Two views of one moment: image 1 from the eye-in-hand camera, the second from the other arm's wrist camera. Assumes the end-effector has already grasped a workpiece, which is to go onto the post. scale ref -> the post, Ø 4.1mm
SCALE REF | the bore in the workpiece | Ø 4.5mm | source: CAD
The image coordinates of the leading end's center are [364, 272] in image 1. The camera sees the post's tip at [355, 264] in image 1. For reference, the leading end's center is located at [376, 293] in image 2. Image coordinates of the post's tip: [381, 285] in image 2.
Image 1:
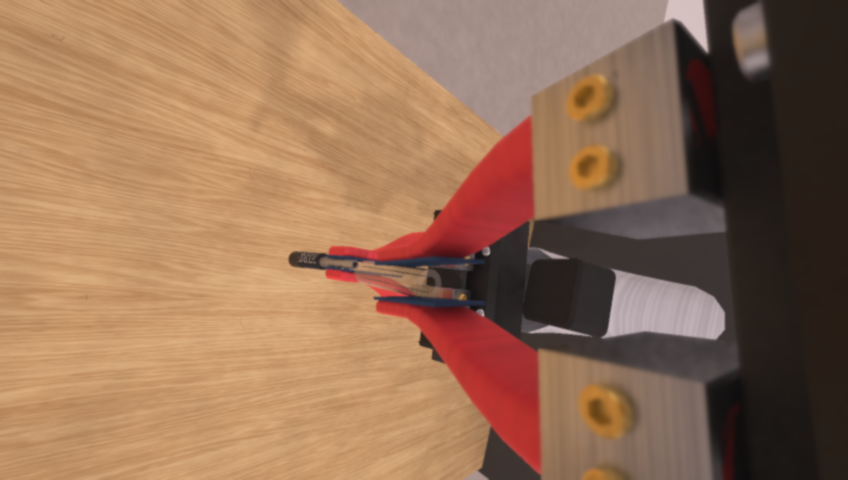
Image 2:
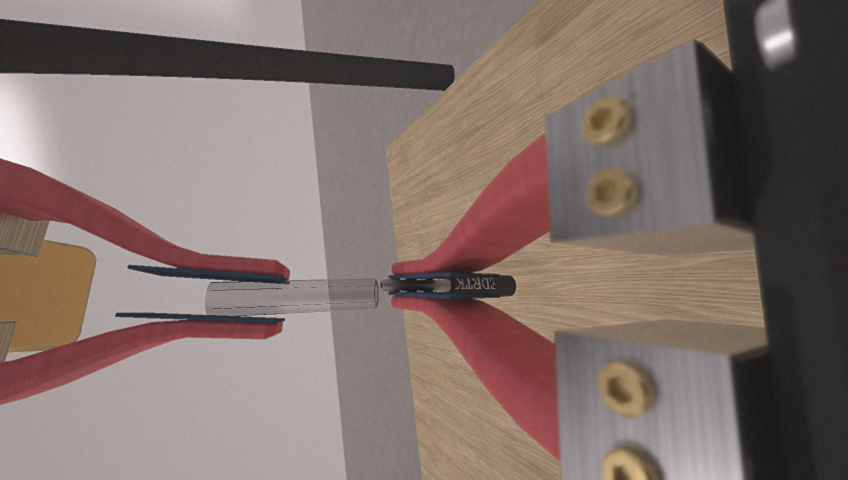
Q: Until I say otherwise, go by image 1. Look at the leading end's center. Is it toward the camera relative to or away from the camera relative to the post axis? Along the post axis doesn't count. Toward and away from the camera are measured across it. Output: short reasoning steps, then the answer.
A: Image 1: leading end at [364, 272], post at [355, 264]
Image 2: leading end at [376, 293], post at [381, 285]
Let g be the gap along the axis, d the offset away from image 1's camera, and s the offset downward in image 1
s ≈ 2.4 mm
In image 1 it looks 3.8 mm out along the axis: 0.57 g + 0.82 d - 0.01 s = 3.8
In image 2 it looks 1.4 mm out along the axis: 0.94 g - 0.35 d - 0.01 s = 1.4
Solving: g = 2.6 mm, d = 2.9 mm
Final answer: away
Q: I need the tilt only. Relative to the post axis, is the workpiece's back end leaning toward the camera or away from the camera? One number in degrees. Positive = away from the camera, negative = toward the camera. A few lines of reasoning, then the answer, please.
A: If it were straight, the workpiece would be seen about 37° from end-on
It's seen about 26° from end-on
Its back end leans 37 - 26 = 11° toward the camera, so its leading end points away from the camera
Final answer: -11
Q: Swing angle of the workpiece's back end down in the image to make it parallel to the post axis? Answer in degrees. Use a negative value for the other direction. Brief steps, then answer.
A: Leading end at [364, 272]
30 mm back along its center line: [409, 280]
If it were straight, that would be at [423, 278]
The difference has a component of 3.2 px down in the image
At about 3.35 px/mm, that's 3.2 / 3.35 = 1.0 mm
Its back end leans asin(1.0 / 30) = 2° that way, so its leading end points up in the image
Final answer: -2
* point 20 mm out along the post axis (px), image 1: [390, 267]
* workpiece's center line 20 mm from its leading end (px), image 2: [298, 296]
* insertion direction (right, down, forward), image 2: [0.89, 0.07, 0.46]
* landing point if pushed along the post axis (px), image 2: [385, 293]
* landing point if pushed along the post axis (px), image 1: [360, 271]
